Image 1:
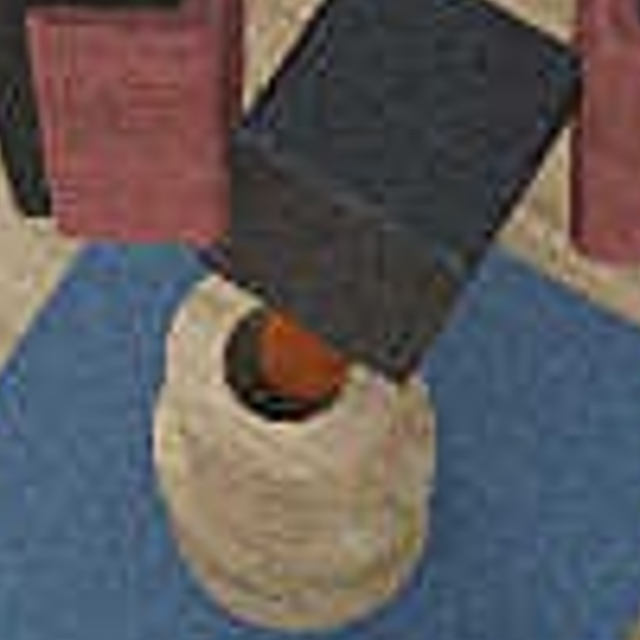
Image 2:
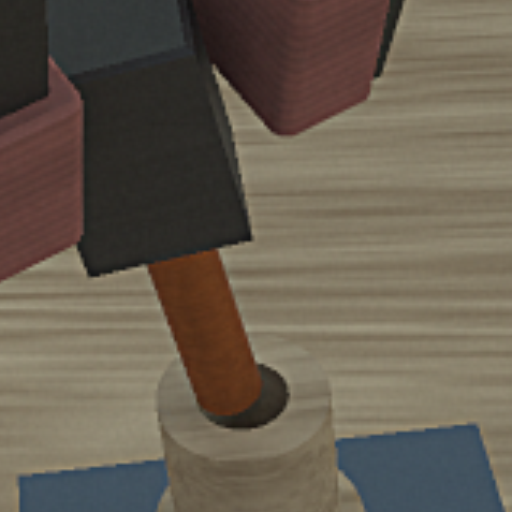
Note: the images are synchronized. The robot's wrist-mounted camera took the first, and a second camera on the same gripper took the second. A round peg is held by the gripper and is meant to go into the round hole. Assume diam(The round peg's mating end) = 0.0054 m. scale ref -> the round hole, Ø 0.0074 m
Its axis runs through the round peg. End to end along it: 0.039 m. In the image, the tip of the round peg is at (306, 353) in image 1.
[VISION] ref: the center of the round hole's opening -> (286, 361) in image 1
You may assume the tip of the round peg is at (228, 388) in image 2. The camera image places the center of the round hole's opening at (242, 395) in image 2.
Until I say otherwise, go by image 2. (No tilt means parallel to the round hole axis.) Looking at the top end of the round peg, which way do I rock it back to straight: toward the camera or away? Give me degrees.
Away from the camera, 4°

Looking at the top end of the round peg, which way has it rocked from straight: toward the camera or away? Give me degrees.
Toward the camera, 4°

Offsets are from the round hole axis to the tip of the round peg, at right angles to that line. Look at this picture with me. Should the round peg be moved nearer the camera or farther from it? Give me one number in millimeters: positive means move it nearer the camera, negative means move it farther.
-1 mm

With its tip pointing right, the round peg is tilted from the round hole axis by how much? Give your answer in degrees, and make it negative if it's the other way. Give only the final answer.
8

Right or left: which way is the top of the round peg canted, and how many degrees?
Left, 8 degrees
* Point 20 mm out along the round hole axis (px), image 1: (274, 242)
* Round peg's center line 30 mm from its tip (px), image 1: (388, 168)
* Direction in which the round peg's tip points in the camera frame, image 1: [-0.06, 0.37, 0.93]
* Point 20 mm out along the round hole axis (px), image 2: (217, 206)
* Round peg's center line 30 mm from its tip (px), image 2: (131, 113)
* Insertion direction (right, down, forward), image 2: [0.19, 0.79, 0.58]
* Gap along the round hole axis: 2 mm
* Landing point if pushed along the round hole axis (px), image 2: (230, 402)
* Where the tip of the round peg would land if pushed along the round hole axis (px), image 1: (307, 361)

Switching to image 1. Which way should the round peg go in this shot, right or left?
It should go left.
